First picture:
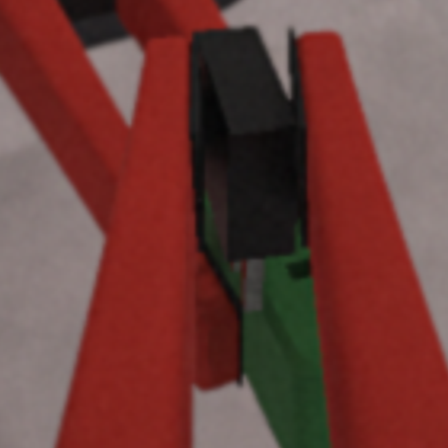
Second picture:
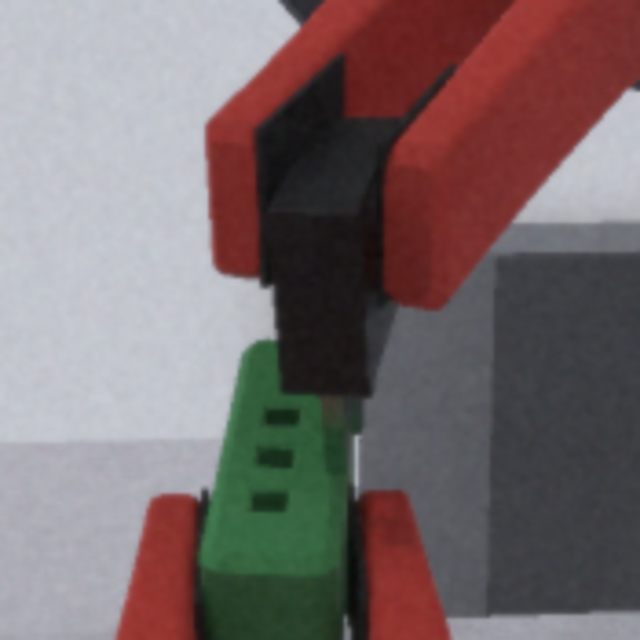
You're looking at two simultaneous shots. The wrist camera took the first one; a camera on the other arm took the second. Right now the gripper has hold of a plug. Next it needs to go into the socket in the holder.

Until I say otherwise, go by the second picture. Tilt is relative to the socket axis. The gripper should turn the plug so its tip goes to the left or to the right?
So the tip goes to the left.
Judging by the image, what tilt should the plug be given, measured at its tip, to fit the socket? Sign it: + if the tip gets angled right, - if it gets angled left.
-3°
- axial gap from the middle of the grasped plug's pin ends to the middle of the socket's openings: 0.4 mm
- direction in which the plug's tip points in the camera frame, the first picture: [-0.01, 0.89, 0.45]
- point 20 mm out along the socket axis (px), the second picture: (271, 292)
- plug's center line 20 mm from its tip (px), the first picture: (242, 148)
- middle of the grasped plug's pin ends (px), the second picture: (351, 428)
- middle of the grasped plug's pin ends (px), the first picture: (239, 265)
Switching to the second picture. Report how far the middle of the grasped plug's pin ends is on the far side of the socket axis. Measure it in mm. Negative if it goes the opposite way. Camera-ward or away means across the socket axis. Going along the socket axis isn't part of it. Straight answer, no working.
4.4
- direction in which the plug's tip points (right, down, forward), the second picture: [0.09, 0.84, 0.53]
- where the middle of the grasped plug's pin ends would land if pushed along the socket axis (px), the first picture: (239, 267)
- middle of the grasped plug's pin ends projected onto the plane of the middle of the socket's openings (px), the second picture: (351, 431)
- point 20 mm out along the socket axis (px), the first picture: (276, 118)
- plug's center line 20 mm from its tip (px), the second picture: (343, 265)
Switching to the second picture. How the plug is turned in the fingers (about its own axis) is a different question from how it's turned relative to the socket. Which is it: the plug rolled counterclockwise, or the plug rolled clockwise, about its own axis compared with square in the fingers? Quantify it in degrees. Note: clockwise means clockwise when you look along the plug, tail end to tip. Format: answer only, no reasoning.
10° counterclockwise
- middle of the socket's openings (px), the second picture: (276, 454)
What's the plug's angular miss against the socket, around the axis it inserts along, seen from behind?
8 degrees clockwise
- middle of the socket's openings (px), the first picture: (280, 232)
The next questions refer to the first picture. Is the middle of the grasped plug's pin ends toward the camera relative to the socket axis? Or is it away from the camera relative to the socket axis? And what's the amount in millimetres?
7.3 mm toward
